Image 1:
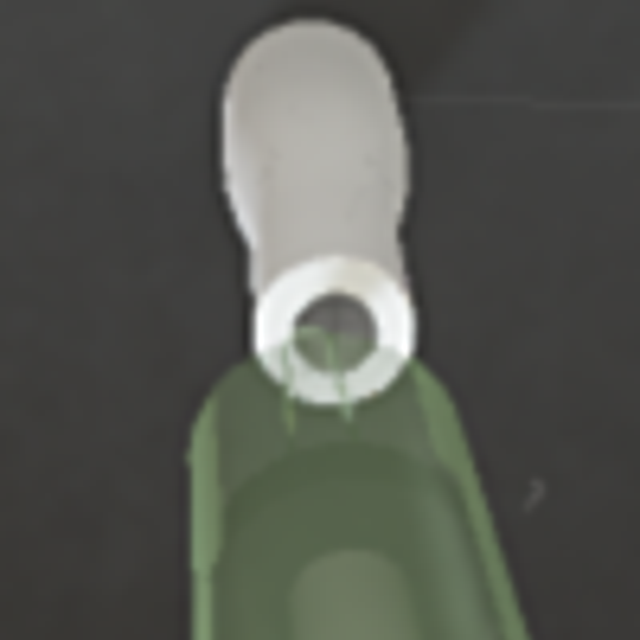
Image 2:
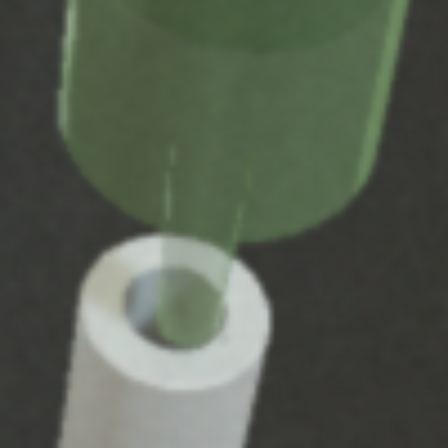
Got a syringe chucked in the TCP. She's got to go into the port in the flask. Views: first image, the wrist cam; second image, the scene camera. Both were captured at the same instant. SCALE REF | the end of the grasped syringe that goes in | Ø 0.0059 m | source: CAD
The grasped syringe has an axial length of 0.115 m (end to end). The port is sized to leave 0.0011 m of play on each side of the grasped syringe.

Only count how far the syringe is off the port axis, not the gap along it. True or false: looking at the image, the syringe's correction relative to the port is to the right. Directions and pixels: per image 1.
True
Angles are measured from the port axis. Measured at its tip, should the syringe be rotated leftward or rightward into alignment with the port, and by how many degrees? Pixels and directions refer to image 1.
Rightward, 1.9°
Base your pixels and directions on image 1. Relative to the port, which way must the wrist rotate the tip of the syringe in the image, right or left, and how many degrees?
Right, 1.9 degrees
